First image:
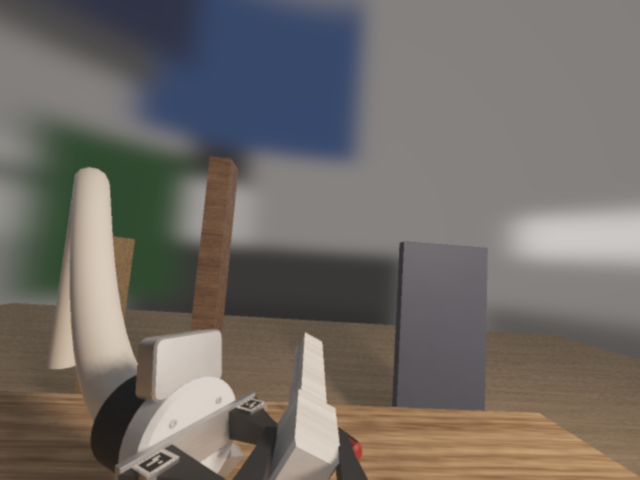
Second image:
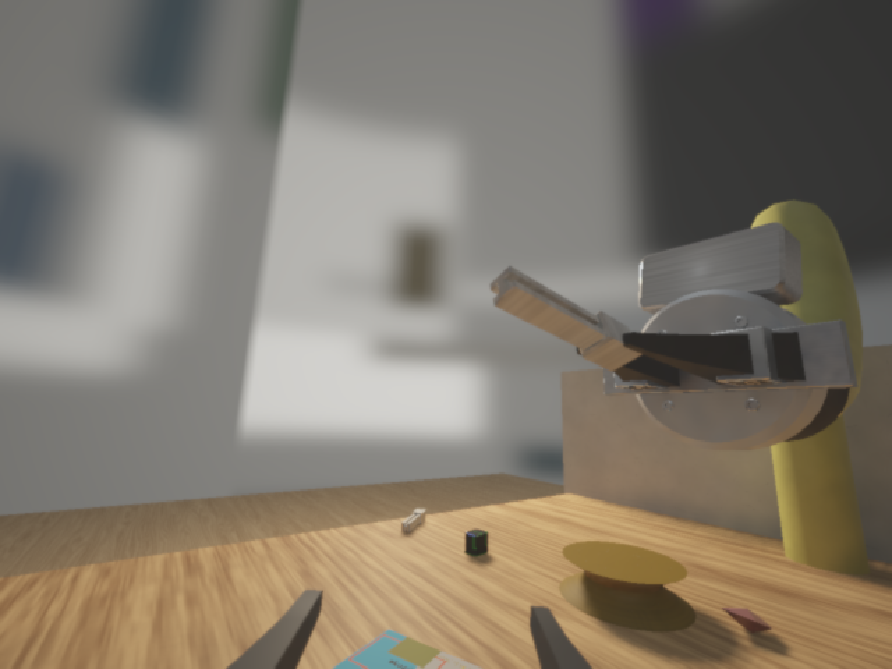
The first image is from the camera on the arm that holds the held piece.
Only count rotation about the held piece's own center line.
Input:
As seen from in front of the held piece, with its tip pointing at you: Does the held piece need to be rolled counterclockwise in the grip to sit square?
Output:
no
